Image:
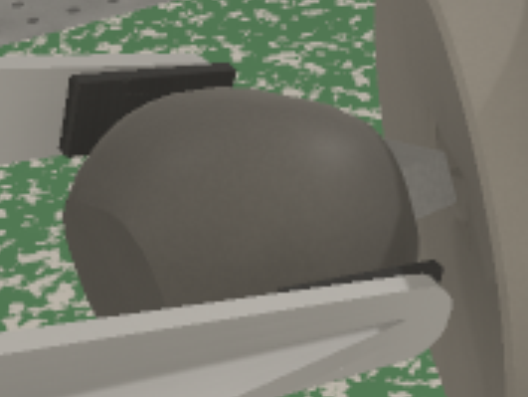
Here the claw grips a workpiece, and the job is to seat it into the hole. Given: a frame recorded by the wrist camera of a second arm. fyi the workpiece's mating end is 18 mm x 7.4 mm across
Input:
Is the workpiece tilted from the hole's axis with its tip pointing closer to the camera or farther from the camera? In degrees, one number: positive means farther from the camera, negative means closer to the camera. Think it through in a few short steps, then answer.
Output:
If it were straight, the workpiece would be seen about 80° from end-on
It's seen about 62° from end-on
Its back end leans 80 - 62 = 18° closer to the camera, so its tip points farther from the camera
Answer: +18
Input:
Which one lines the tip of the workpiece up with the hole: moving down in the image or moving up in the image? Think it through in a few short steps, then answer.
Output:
Tip at (417,168), hole at (447,177)
Gap along the axis ≈ 4.2 mm
Pushed straight in, it lands at (446,163)
Its miss has a component of 13.8 px up in the image
Scale that way ≈ 7.09 px/mm
Offset = 13.8 / 7.09 = 1.9 mm
Answer: down
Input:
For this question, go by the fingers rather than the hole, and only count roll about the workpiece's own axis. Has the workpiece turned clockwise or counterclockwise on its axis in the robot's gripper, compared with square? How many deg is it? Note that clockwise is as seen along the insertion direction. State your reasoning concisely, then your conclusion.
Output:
Across its tip, its midline runs from (411,144) to (423,191)
Square in the fingers, that would run from (418,148) to (417,187)
So it's rolled about 27° counterclockwise
Answer: 27° counterclockwise
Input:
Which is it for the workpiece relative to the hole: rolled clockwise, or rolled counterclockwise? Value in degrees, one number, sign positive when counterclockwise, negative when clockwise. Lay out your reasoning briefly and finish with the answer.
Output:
Across its tip, its midline runs from (411,144) to (423,191)
Matched to the hole, that would run from (416,146) to (419,189)
So it's rolled about 17° counterclockwise
Answer: +17
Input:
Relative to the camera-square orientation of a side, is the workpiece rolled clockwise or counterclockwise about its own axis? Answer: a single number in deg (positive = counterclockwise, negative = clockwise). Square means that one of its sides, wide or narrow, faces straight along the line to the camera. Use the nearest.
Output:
-18
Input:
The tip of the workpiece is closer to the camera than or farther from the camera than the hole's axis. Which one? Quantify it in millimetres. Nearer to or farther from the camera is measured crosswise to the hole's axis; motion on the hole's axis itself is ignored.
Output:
Unclear from this view: somewhere between 5.0 mm closer and 5.0 mm farther. I'd look again from closer, or from another side.
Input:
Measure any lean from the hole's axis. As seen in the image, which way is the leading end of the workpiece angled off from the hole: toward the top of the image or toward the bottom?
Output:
top
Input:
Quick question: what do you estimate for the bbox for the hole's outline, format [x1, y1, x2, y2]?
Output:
[427, 112, 468, 243]
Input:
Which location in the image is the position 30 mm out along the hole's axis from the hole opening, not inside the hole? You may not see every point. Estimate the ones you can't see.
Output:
(237,212)
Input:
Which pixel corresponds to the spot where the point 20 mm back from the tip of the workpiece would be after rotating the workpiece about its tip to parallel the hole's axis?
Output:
(277,191)
